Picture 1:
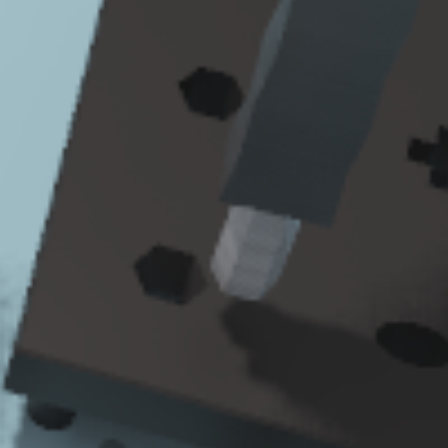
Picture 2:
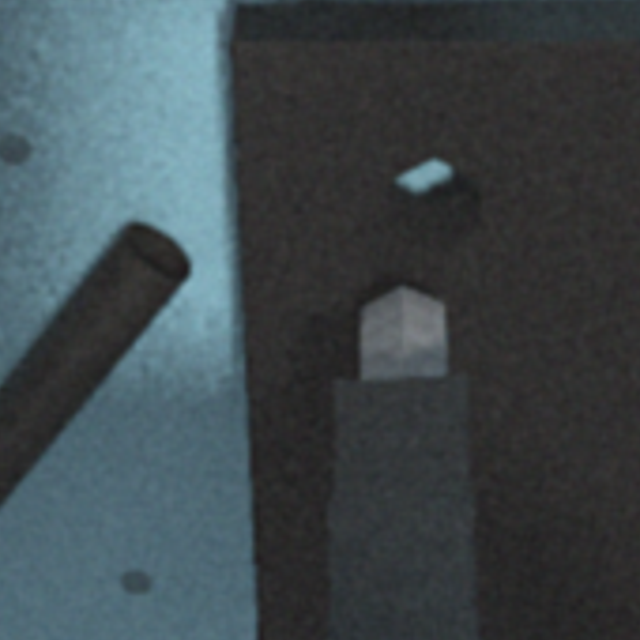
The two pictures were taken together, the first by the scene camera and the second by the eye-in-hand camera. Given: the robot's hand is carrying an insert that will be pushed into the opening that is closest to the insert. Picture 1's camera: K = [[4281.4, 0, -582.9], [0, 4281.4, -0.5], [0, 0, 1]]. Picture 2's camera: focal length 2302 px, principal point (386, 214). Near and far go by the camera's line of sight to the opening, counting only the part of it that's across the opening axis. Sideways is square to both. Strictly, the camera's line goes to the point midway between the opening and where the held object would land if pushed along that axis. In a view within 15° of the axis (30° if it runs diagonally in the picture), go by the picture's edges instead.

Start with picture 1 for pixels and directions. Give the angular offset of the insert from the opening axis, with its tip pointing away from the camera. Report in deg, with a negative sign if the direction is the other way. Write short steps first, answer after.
Tip at (243, 275)
30 mm back along its center line: (318, 79)
If it were straight, that would be at (318, 79)
The difference has a component of 0.0 px away from the camera
At about 8.11 px/mm, that's 0.0 / 8.11 = 0.0 mm
Its rear end leans asin(0.0 / 30) = 0° that way
Final answer: 0
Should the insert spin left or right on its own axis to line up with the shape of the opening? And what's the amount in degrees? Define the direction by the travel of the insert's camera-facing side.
Left, 3°
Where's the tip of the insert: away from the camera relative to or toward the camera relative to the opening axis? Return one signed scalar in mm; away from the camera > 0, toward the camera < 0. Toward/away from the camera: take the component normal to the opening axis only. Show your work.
Picture 1: tip at (243, 275), opening at (170, 275)
Picture 2: tip at (404, 324), opening at (434, 207)
Let g be the gap along the axis, d the offset away from picture 1's camera, and s the offset to the right in picture 1
s ≈ 6.5 mm
In picture 1 it looks 2.4 mm out along the axis: 0.63 g + 0.77 d - 0.01 s = 2.4
In picture 2 it looks -2.4 mm across the axis (right is positive): 0.99 d - 0.13 s = -2.4
Solving: g = 5.8 mm, d = -1.6 mm
Final answer: -1.6
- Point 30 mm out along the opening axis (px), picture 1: (239, 82)
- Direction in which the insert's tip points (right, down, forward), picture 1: [-0.08, 0.64, 0.76]
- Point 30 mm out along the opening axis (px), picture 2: (441, 448)
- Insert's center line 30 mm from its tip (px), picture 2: (405, 591)
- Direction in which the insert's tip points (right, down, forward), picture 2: [0.00, -0.49, 0.87]
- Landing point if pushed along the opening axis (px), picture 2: (404, 282)
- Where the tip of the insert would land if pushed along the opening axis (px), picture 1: (229, 310)
